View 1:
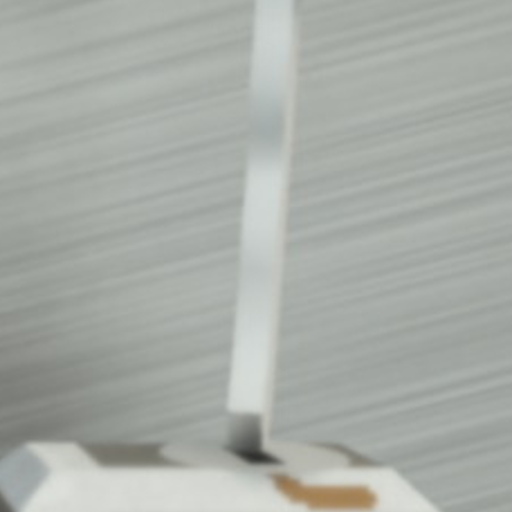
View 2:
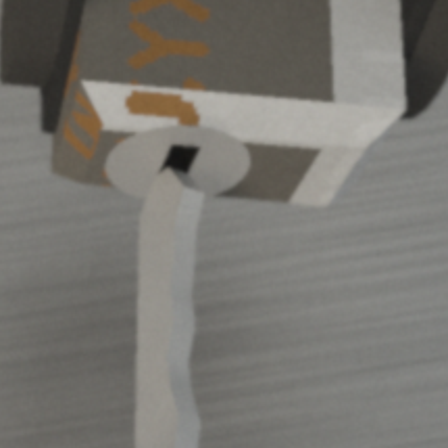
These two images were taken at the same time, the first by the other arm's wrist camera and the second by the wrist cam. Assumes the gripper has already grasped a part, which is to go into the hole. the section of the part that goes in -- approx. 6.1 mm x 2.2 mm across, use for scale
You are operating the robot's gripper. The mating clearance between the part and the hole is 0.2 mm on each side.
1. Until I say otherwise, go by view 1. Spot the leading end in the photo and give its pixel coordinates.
(247, 449)
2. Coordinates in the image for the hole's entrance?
(253, 455)
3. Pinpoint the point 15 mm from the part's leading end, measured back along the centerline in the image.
(263, 223)
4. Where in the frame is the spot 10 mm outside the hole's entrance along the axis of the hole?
(263, 305)
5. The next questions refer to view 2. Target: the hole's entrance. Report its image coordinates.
(176, 165)
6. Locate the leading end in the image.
(171, 175)
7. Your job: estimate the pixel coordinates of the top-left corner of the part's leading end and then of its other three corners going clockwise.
(155, 176), (168, 167), (188, 174), (175, 183)
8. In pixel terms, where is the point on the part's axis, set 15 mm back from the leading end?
(170, 330)
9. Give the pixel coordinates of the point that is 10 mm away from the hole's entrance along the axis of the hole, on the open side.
(175, 267)
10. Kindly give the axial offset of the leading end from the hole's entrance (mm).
0.1
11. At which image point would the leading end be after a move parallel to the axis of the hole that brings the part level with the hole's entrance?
(171, 174)
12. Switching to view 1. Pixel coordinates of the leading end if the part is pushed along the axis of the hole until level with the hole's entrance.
(247, 451)
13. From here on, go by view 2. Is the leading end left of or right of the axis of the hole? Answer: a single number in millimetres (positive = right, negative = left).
-0.4
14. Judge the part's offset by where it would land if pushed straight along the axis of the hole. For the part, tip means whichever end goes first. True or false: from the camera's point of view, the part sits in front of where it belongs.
False
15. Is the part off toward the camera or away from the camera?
away from the camera
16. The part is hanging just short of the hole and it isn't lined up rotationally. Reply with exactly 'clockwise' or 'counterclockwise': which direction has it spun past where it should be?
clockwise
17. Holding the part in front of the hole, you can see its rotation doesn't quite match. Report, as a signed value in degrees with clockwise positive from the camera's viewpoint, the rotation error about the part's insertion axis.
+24 degrees
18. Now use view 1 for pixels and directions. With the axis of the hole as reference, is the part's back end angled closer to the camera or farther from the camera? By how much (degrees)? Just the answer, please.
0°
